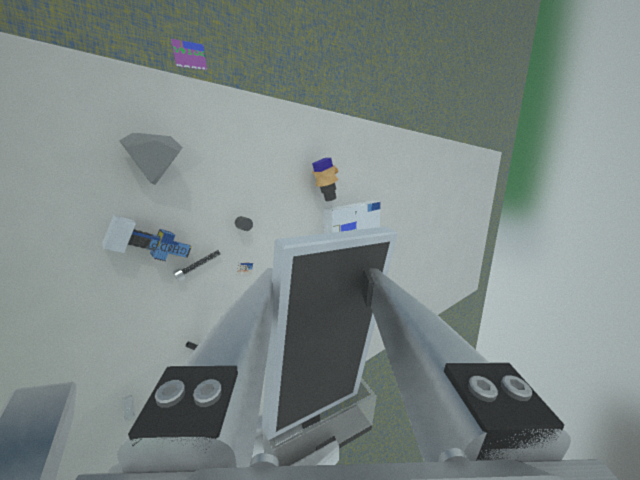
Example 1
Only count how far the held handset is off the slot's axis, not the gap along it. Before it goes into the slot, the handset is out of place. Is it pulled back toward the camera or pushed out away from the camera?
Pulled back
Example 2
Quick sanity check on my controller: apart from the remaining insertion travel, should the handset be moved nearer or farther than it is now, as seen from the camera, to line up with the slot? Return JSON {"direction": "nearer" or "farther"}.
{"direction": "farther"}
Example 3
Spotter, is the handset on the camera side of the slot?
Yes
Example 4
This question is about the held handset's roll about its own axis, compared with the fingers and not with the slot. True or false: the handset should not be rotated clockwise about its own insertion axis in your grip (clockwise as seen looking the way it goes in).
False
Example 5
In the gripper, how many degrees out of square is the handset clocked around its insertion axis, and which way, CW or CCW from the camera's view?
29° CCW
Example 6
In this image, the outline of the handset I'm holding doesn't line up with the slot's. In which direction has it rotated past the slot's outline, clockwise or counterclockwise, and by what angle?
Counterclockwise, 3°.
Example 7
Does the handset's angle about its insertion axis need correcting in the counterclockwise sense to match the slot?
No.
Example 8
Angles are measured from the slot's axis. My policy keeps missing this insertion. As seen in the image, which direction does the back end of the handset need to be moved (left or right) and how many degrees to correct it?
Left, 5 degrees
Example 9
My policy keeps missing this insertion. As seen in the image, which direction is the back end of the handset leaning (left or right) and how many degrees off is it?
Right, 5 degrees
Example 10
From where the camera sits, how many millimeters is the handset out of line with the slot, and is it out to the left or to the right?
5.9 mm, to the left
